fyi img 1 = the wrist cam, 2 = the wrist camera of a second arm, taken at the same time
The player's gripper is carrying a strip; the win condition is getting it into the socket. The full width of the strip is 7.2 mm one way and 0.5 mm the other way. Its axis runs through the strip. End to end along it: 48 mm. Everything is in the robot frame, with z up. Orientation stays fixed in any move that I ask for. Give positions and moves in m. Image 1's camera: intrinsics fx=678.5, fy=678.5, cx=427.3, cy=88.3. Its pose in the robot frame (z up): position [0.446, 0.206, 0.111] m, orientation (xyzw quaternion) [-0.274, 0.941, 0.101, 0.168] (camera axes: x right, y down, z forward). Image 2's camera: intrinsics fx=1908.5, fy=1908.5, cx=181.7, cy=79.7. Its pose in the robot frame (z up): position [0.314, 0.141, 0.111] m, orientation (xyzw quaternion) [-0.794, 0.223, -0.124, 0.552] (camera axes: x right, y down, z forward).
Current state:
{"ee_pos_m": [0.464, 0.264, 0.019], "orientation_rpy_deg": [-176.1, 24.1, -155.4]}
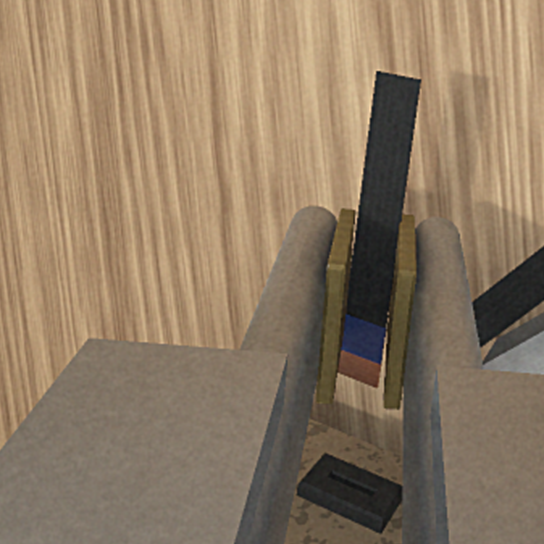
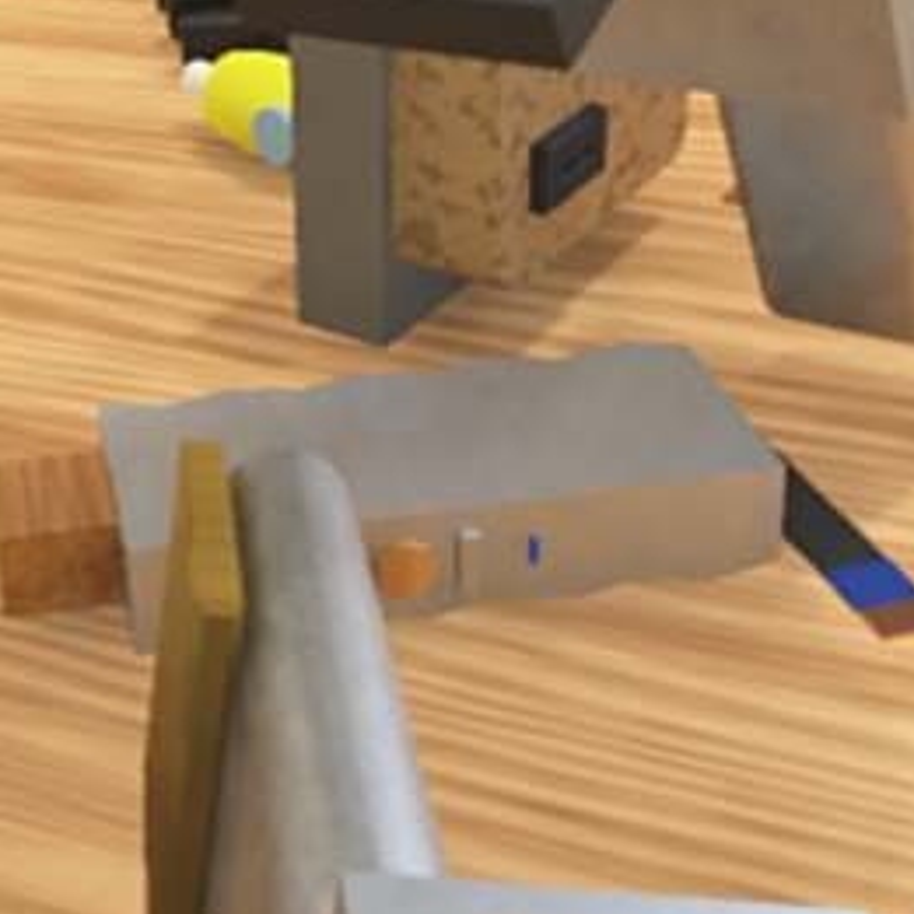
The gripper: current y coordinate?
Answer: 0.264
